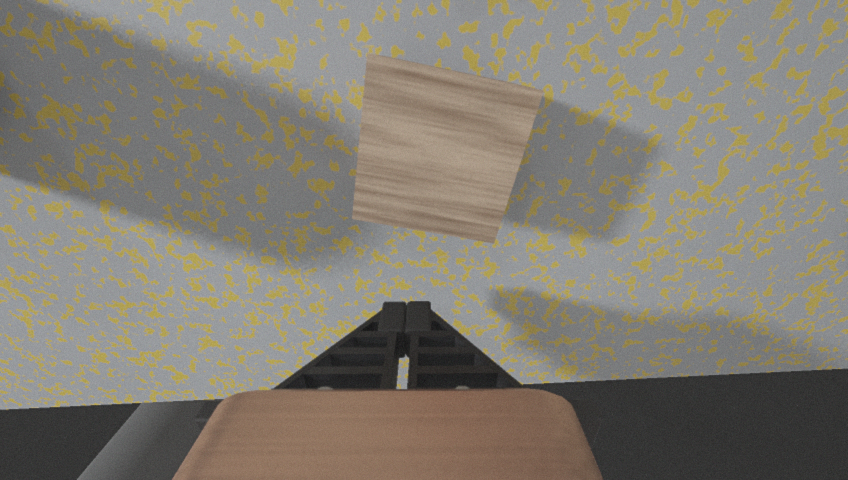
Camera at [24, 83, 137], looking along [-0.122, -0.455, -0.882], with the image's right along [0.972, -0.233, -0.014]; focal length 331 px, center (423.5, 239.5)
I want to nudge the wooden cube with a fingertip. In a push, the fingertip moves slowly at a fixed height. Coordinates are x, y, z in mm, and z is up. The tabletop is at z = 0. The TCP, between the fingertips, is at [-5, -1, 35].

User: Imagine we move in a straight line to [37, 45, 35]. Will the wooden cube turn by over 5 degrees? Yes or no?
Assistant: Yes
